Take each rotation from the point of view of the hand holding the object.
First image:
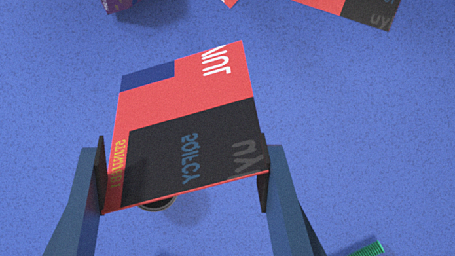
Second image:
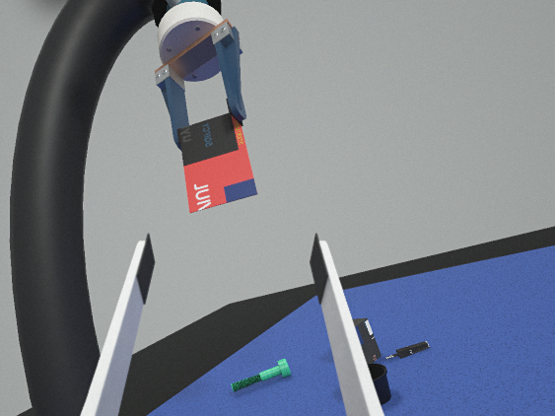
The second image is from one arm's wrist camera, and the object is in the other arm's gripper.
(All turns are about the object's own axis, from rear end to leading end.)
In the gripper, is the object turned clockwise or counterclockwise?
counterclockwise
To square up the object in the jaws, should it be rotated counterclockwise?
no
